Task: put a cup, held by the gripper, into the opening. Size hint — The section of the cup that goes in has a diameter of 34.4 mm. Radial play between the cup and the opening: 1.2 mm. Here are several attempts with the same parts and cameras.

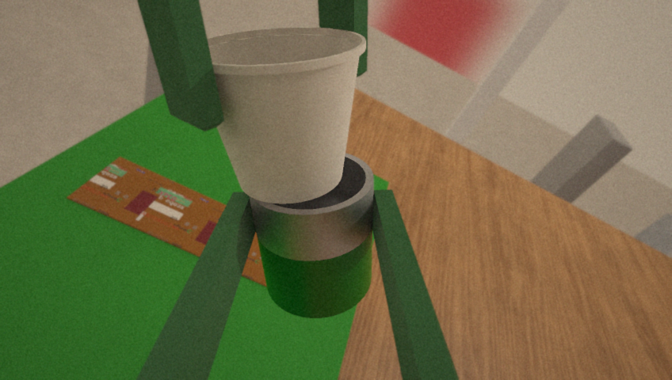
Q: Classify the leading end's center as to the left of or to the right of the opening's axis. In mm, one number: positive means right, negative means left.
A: -6.4
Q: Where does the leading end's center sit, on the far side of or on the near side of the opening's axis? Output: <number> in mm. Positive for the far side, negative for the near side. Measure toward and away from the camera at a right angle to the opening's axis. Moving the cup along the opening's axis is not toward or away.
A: 2.8
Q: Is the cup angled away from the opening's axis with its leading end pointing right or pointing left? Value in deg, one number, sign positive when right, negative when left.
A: 0
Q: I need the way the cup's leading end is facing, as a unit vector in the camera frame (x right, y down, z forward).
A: [0.04, 0.84, 0.54]

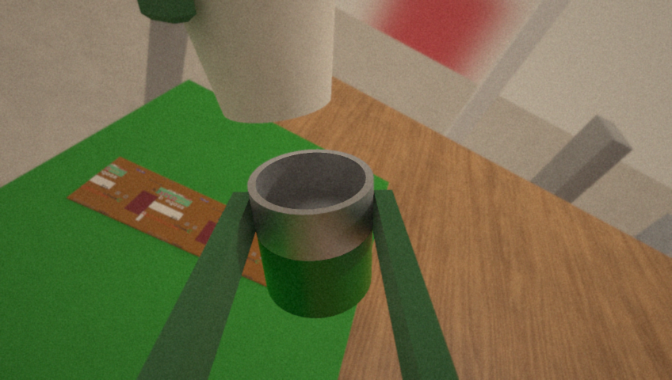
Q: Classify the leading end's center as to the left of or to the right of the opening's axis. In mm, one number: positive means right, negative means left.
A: -8.3
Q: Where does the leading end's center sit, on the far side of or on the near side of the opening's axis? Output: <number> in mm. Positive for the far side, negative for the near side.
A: 9.5
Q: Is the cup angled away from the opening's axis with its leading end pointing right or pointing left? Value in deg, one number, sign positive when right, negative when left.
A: 3
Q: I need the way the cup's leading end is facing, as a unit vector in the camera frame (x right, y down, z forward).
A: [0.10, 0.85, 0.52]

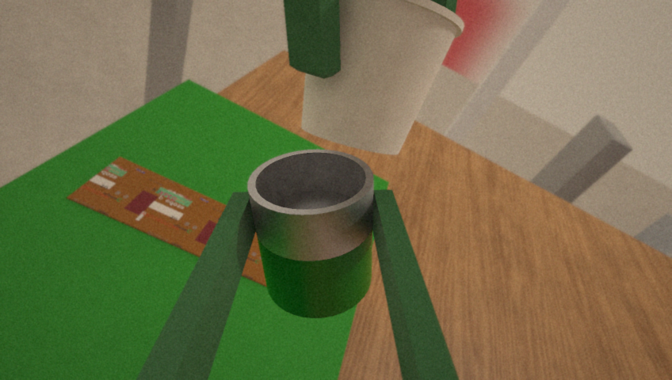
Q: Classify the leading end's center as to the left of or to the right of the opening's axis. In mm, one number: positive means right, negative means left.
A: 13.9
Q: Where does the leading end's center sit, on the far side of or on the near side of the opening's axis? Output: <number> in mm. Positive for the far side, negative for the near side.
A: 9.7
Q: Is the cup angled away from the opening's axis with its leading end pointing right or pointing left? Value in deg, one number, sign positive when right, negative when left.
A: -17
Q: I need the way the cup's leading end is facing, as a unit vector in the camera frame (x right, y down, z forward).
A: [-0.25, 0.93, 0.25]

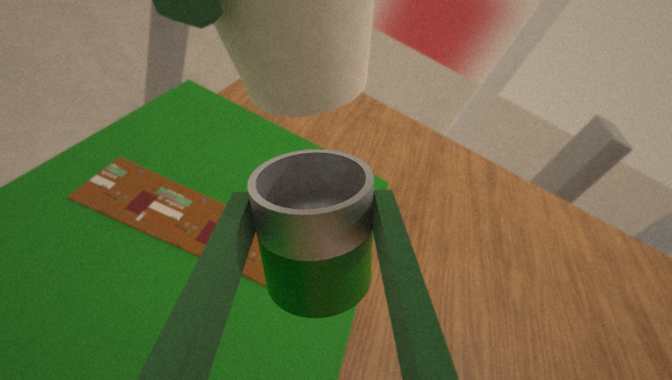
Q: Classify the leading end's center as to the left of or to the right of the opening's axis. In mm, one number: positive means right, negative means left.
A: 1.6
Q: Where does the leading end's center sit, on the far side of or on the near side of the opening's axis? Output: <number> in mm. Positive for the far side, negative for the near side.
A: 2.1
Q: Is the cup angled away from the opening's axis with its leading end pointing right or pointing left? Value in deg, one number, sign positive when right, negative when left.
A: 6
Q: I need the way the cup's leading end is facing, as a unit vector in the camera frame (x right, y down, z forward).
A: [0.12, 0.72, 0.69]

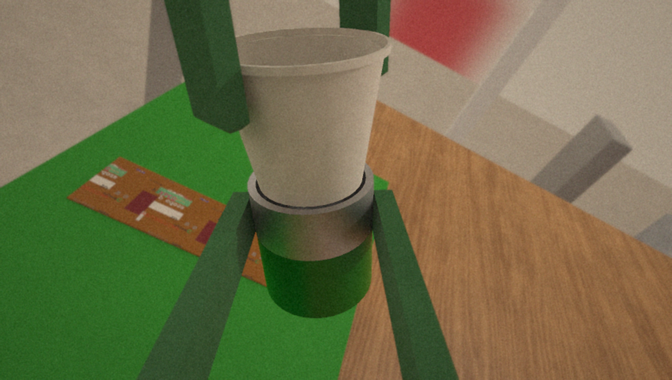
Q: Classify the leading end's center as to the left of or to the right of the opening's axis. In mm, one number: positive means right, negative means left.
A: 0.0
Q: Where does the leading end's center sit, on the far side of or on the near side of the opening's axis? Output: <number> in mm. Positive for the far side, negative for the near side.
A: 0.0
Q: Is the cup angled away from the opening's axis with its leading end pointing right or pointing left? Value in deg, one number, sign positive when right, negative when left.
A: 0
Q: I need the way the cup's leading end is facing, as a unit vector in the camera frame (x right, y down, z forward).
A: [0.04, 0.84, 0.54]

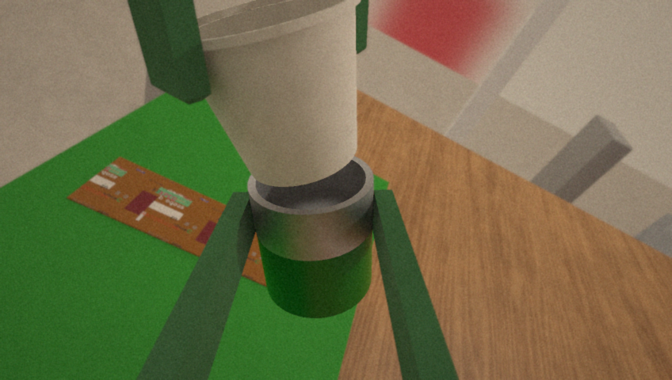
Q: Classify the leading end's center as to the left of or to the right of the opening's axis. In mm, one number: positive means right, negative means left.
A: -1.8
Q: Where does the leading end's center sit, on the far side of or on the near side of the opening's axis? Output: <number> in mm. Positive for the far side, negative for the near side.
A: -1.6
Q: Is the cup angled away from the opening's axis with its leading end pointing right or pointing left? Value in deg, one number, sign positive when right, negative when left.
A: 9
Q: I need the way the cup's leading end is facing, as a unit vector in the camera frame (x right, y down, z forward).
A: [0.19, 0.80, 0.57]

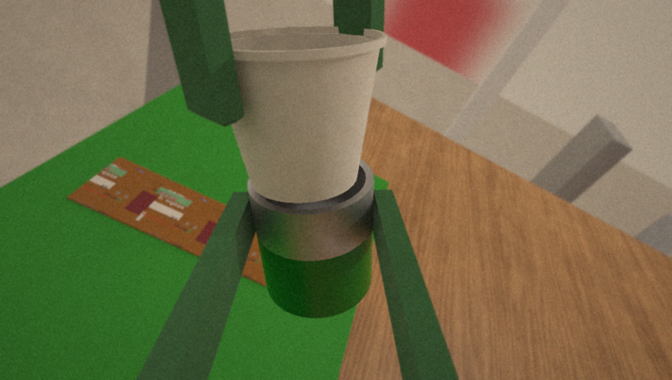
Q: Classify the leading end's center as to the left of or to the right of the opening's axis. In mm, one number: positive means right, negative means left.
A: -2.0
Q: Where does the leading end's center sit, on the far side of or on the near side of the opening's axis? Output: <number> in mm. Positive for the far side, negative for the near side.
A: -1.8
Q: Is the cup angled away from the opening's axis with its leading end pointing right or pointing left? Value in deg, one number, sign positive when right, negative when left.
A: -1
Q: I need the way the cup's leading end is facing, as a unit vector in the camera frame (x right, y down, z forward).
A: [0.02, 0.87, 0.49]

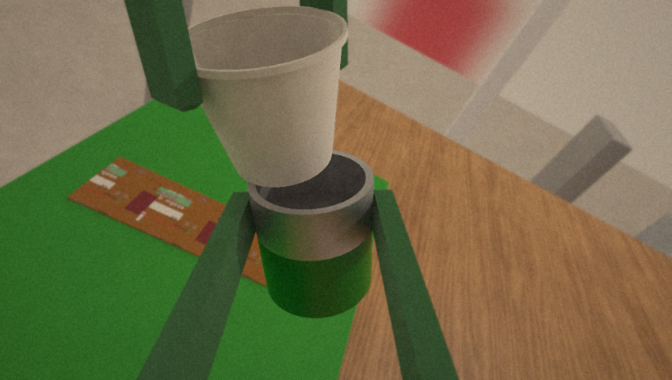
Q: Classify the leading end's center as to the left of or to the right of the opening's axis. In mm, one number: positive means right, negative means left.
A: -8.4
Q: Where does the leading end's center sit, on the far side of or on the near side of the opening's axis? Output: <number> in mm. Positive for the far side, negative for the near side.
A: 12.3
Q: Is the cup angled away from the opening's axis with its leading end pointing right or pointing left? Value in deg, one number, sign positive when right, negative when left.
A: 3
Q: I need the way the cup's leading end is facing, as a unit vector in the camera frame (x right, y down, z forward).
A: [0.07, 0.74, 0.67]
